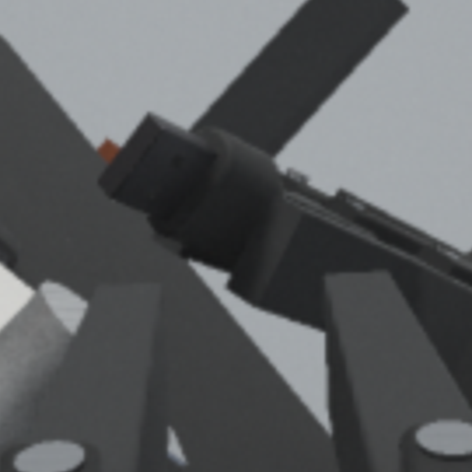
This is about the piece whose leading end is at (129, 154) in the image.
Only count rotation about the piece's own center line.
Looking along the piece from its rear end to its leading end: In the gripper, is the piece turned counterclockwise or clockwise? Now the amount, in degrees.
13 degrees counterclockwise
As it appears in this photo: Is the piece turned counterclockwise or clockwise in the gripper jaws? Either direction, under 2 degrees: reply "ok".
Clockwise
